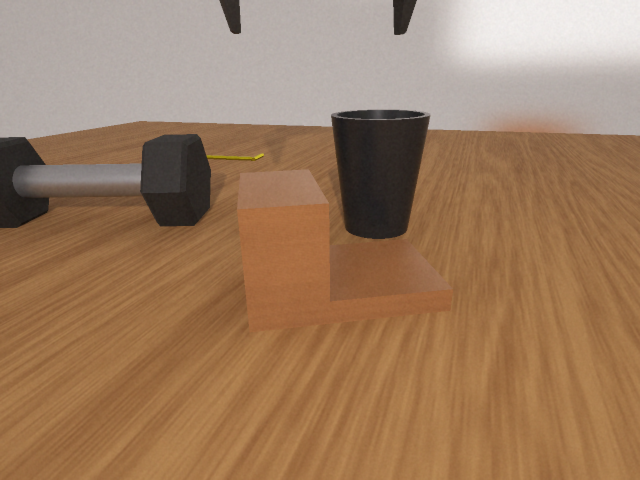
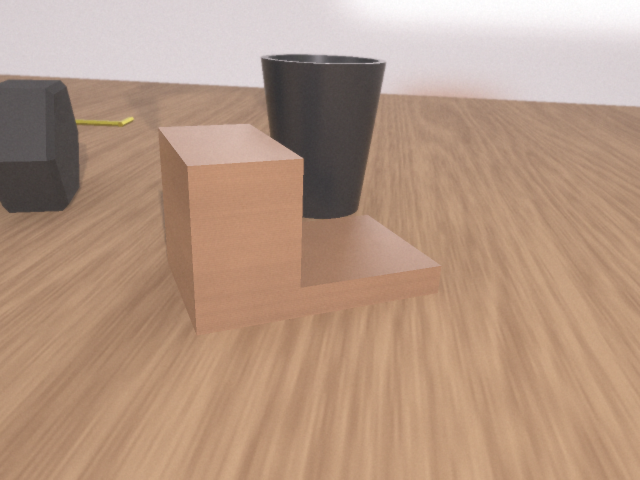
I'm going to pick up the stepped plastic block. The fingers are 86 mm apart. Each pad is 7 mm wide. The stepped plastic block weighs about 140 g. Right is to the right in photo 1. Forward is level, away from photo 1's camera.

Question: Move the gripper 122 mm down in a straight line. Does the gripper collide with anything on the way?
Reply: Yes
